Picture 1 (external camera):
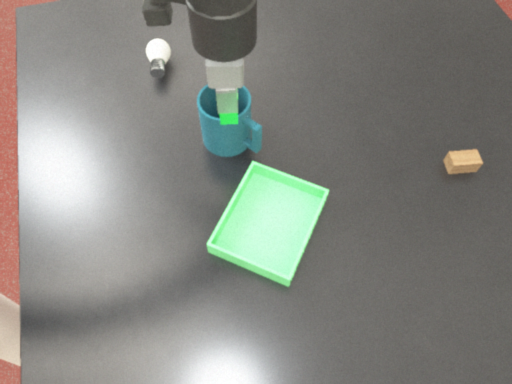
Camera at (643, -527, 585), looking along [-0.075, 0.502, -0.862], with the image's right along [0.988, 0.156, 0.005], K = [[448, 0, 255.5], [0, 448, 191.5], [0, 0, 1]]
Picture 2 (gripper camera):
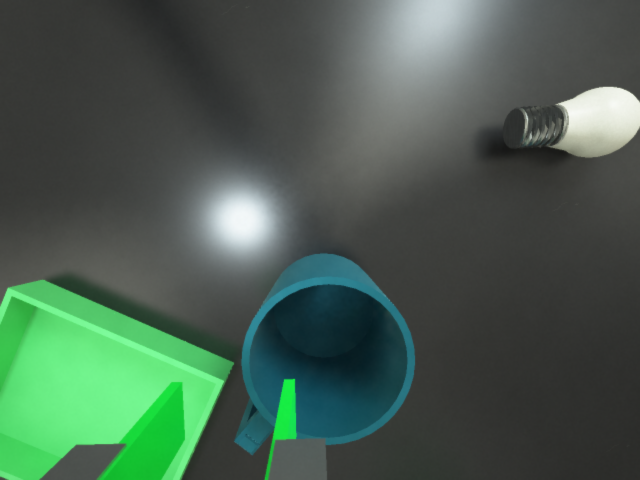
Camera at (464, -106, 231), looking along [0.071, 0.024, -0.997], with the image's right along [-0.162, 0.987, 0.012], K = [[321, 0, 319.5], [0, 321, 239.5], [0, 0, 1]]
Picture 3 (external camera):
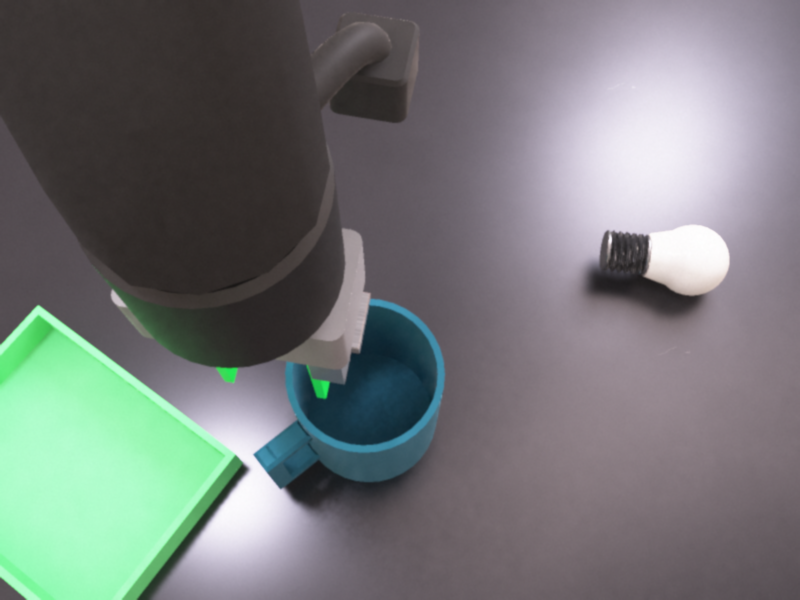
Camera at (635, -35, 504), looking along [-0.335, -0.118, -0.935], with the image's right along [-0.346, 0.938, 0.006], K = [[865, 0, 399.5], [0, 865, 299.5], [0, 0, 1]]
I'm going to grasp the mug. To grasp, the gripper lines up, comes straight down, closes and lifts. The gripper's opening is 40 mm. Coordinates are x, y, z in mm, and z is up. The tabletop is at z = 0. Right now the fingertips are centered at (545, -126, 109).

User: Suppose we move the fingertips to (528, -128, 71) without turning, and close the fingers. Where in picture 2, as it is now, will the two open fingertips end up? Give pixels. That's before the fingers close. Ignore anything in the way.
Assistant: (215, 333) and (293, 331)

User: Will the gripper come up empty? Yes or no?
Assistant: No

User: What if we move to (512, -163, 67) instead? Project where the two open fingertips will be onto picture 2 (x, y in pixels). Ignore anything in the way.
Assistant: (154, 291) and (231, 289)

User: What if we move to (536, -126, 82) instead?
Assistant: (209, 359) and (293, 357)
